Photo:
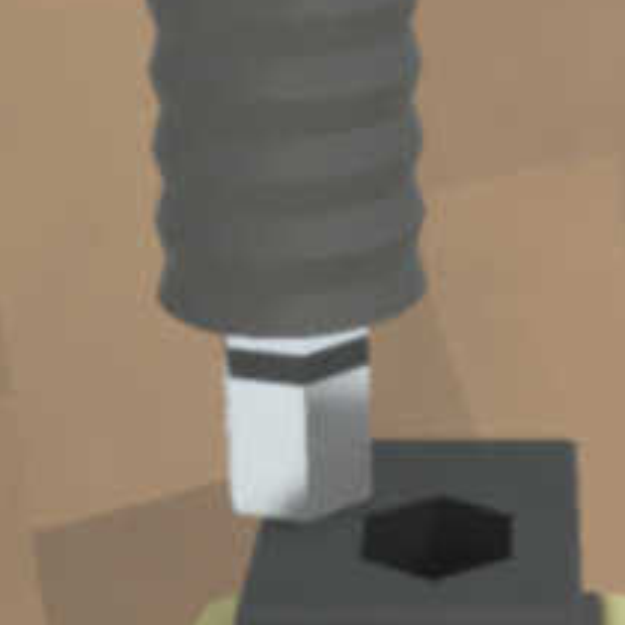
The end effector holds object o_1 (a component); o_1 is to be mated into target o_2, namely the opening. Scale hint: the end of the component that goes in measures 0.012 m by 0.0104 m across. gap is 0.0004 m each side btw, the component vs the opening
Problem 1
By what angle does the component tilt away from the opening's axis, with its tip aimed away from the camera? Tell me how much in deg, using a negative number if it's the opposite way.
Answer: -2.0

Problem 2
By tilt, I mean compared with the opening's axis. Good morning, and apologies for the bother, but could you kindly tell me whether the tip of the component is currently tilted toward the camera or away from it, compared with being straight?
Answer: Toward

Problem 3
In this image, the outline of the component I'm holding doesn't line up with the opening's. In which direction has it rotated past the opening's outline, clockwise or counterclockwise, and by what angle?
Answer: Counterclockwise, 12.8°.

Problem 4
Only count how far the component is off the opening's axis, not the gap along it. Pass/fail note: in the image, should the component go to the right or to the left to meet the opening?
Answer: To the right

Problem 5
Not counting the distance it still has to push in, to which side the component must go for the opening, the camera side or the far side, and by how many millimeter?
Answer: To the camera side, 7.5 mm.

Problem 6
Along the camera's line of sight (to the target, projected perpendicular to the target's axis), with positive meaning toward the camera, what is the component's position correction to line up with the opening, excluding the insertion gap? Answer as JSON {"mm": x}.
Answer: {"mm": 7.5}
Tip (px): [299, 489]
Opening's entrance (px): [436, 536]
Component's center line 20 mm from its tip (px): [291, 239]
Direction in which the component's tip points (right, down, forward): [0.01, 0.99, 0.16]

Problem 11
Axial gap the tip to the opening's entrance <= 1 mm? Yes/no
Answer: Yes
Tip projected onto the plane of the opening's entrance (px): [299, 493]
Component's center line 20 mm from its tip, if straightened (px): [293, 242]
